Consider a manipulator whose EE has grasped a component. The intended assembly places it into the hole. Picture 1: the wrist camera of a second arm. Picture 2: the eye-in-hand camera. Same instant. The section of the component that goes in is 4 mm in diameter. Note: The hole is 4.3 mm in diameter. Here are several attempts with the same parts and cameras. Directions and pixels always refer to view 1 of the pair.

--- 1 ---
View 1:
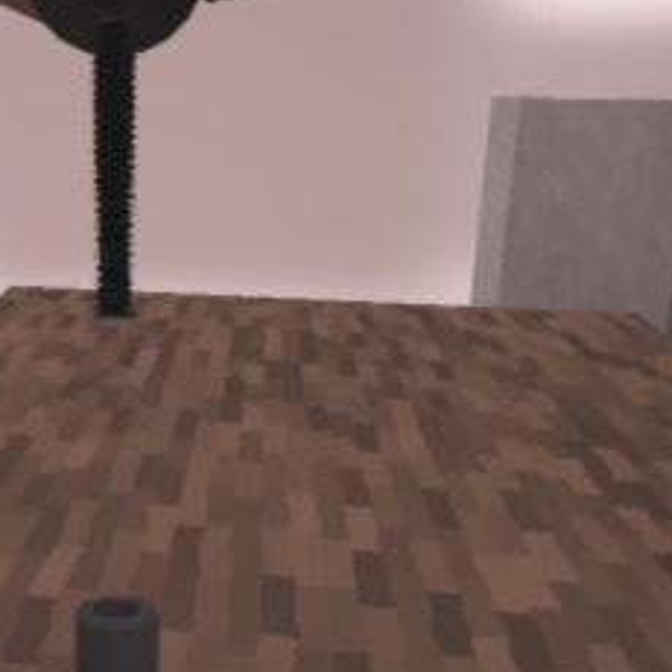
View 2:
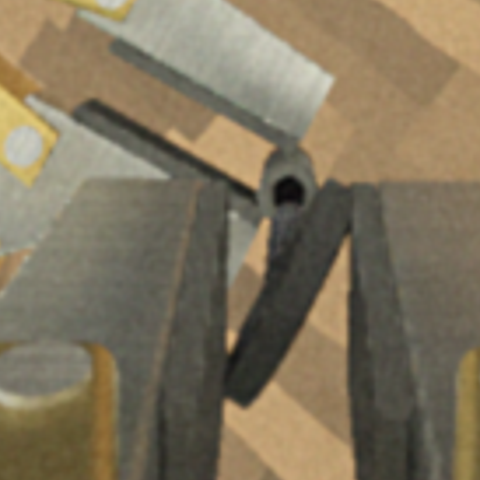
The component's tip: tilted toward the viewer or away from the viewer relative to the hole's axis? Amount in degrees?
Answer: 0°
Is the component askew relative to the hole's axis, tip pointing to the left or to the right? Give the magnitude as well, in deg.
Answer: 0°
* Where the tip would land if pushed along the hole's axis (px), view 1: [115, 608]

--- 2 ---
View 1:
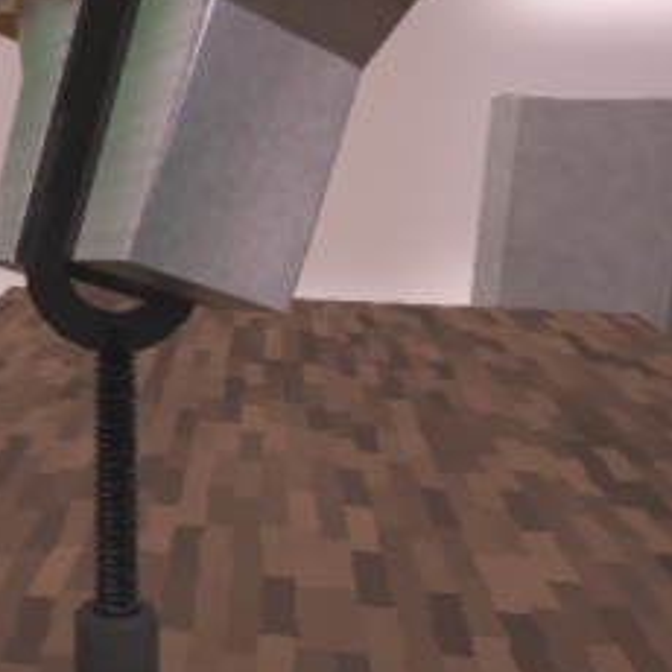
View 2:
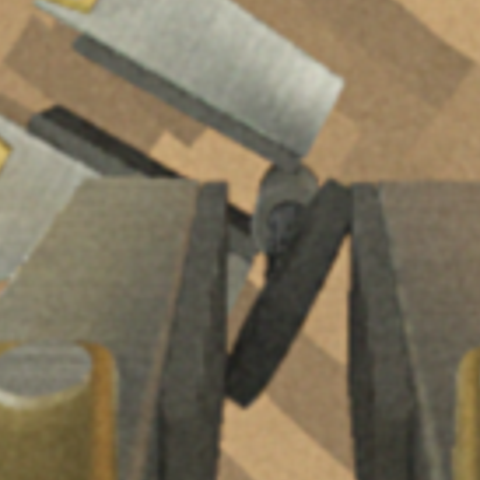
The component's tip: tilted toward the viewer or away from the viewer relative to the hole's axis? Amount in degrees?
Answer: 0°
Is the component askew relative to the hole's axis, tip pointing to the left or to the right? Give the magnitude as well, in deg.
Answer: 0°
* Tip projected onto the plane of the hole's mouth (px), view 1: [116, 608]

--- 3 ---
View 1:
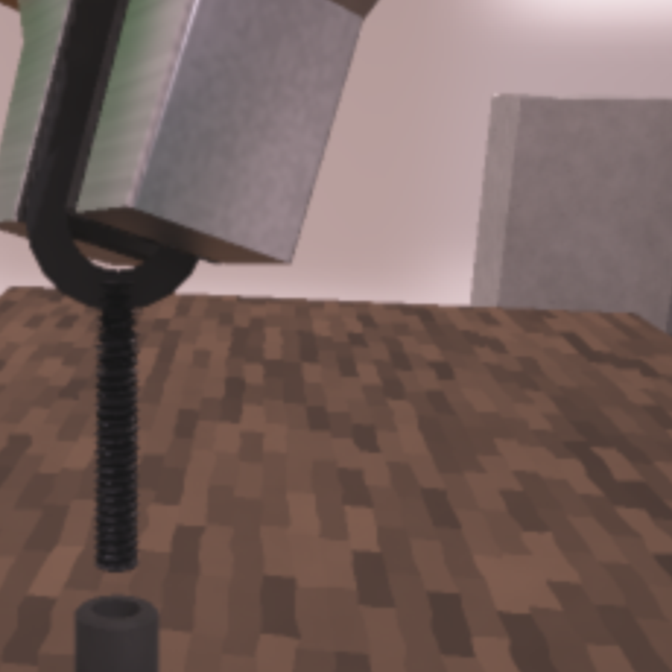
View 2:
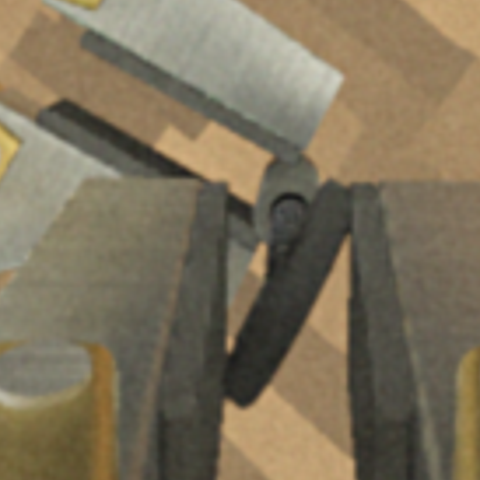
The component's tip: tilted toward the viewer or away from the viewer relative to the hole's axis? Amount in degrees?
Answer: 0°
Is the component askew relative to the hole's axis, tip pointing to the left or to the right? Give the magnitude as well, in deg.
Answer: 0°
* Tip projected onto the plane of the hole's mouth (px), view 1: [116, 608]

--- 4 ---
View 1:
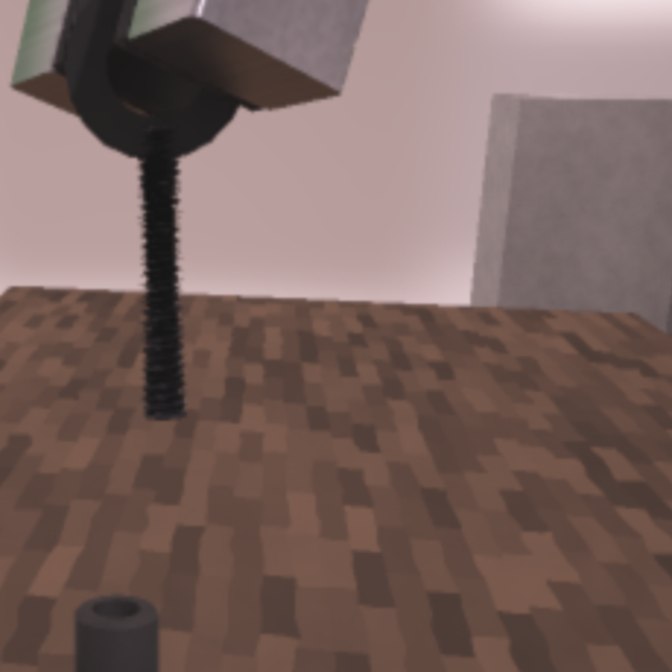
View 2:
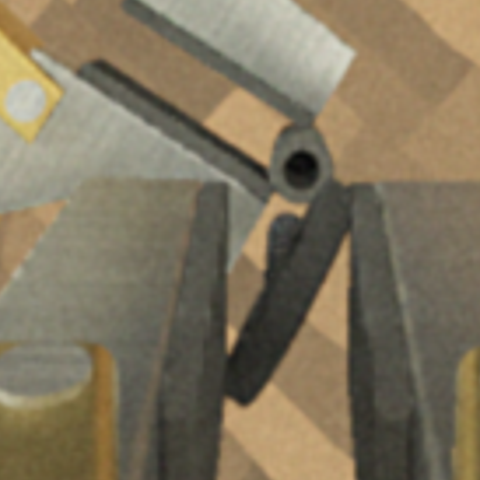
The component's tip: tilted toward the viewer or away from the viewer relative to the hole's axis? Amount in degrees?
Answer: 0°
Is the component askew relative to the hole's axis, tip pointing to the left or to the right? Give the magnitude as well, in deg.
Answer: Right, 1°
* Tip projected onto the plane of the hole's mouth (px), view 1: [164, 604]

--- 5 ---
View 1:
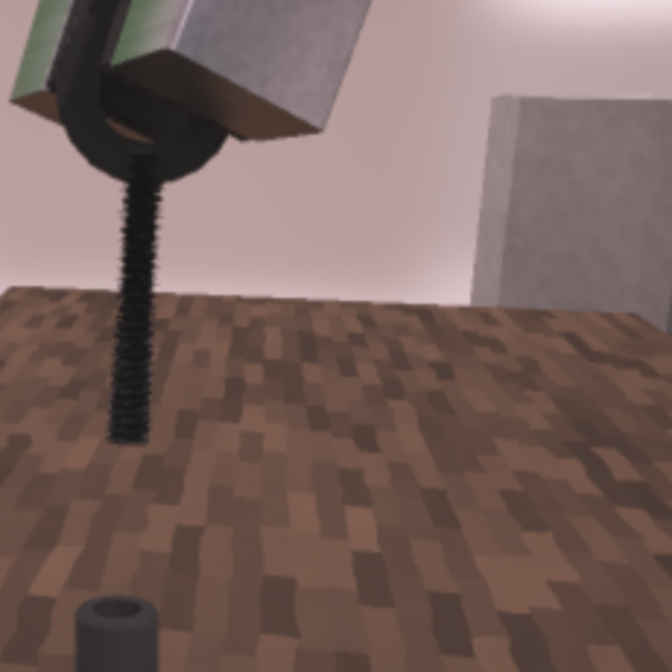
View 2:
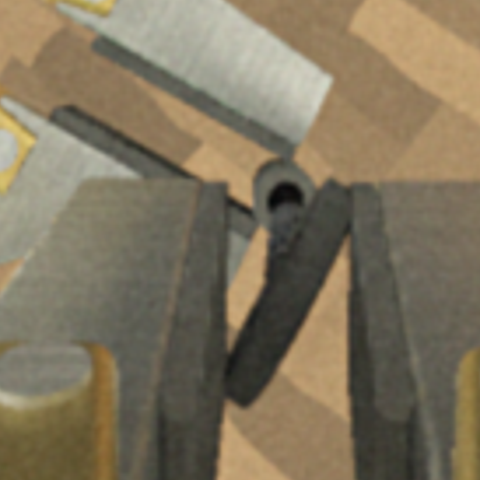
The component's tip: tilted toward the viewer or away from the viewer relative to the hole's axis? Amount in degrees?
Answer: 0°
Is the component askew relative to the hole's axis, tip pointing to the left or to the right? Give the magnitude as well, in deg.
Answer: Left, 3°
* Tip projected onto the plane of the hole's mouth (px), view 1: [128, 606]

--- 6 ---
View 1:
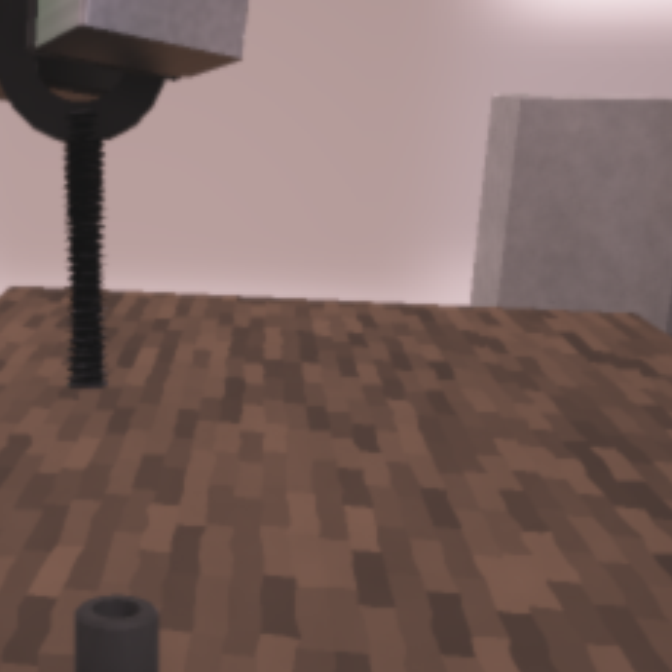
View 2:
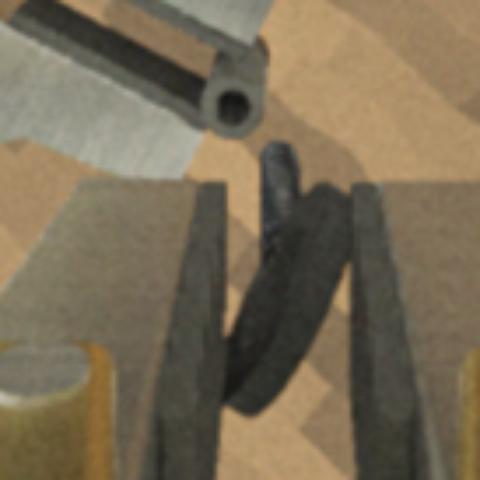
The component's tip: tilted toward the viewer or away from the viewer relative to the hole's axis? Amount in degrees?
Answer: Toward, 2°
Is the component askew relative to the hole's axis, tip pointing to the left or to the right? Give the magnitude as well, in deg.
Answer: Right, 1°
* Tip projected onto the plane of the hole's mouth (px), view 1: [88, 589]
